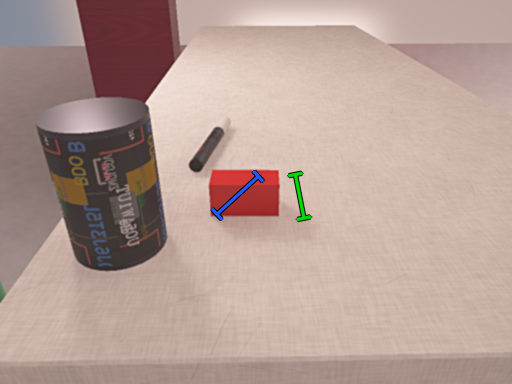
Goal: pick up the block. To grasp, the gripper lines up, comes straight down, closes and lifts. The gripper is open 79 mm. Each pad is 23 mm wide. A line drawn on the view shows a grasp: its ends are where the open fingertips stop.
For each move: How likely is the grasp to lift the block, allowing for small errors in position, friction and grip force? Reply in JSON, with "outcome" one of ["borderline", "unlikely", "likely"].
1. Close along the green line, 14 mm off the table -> {"outcome": "unlikely"}
